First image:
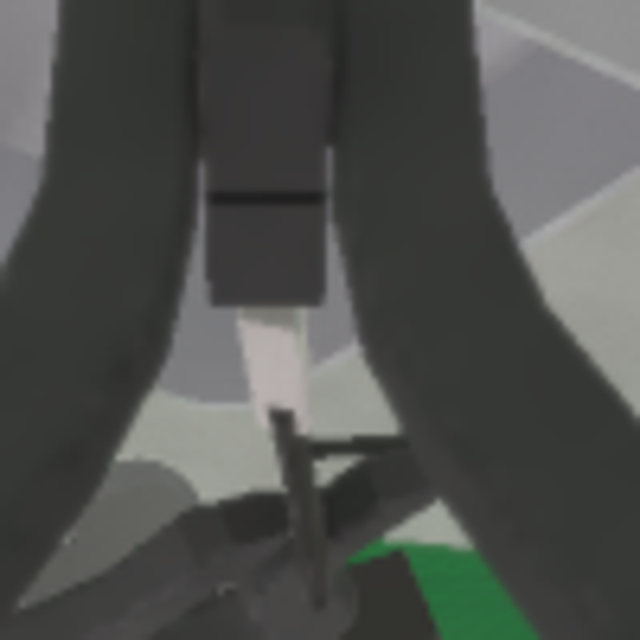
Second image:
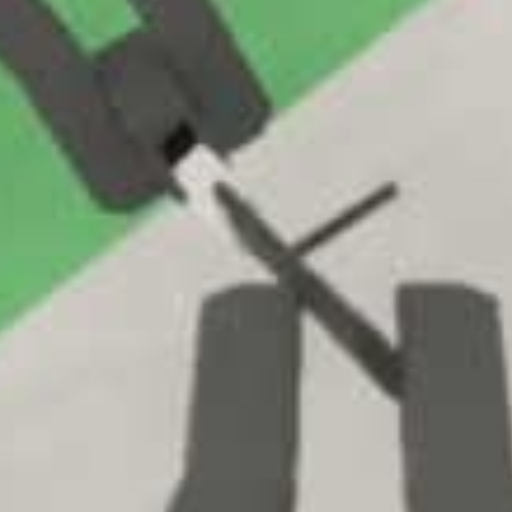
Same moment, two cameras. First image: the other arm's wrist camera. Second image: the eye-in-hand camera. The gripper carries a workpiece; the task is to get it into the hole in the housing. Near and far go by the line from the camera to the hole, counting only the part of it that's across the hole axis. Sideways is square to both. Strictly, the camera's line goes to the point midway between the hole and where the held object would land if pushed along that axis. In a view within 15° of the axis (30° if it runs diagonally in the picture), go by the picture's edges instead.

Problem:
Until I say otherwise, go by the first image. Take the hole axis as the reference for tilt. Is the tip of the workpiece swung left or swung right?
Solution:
It's swung left.
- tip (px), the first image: [265, 289]
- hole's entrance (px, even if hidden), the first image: [265, 240]
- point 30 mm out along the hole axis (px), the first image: [265, 472]
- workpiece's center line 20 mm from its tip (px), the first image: [294, 448]
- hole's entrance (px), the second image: [184, 154]
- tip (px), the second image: [200, 178]
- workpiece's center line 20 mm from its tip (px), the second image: [279, 260]
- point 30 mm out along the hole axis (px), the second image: [278, 301]
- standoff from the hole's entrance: 5.7 mm
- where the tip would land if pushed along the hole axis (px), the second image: [185, 155]
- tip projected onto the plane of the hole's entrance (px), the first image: [265, 238]
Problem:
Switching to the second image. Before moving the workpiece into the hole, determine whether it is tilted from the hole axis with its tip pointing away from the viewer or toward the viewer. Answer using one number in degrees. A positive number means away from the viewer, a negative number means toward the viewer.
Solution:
1
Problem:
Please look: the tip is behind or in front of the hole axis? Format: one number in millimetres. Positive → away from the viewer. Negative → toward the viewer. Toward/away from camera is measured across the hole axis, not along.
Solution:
0.1
